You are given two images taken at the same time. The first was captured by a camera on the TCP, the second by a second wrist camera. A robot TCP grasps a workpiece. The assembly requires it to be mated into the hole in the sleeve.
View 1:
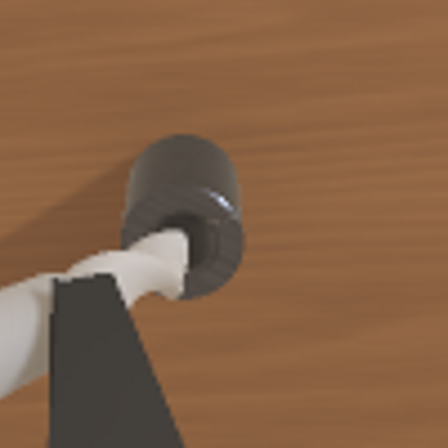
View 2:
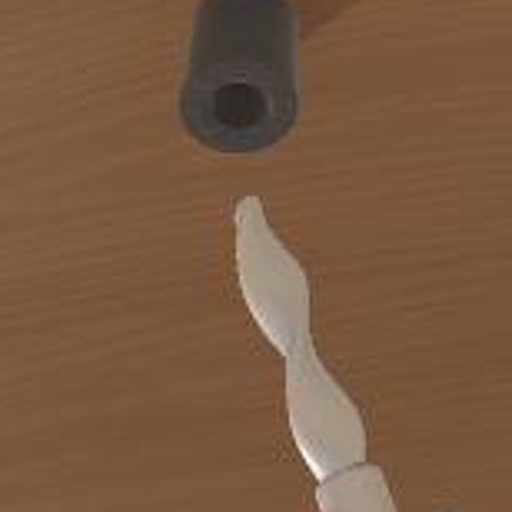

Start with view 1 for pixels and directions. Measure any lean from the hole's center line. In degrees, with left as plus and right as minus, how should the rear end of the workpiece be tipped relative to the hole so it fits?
-15°
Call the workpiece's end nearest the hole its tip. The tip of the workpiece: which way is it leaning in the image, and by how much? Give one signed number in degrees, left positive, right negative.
-15°
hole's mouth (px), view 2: (238, 110)
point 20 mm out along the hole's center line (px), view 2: (234, 177)
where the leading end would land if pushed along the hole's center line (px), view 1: (174, 212)
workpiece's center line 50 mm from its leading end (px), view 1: (62, 313)
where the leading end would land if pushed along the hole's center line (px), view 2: (250, 133)
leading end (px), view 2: (248, 213)
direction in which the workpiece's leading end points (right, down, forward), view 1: [0.37, -0.17, 0.91]
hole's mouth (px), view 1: (182, 244)
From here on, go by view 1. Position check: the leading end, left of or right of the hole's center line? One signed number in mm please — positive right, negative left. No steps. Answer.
-1.6
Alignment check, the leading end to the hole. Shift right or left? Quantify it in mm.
right, 1.6 mm
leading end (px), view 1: (172, 262)
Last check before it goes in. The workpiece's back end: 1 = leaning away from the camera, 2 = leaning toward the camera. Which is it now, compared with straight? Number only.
2
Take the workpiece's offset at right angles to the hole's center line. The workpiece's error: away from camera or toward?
Toward the camera.
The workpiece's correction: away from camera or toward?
Away from the camera.
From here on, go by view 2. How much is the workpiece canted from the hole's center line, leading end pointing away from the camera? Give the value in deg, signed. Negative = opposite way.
-12
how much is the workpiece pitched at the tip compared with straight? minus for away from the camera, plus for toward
+12°
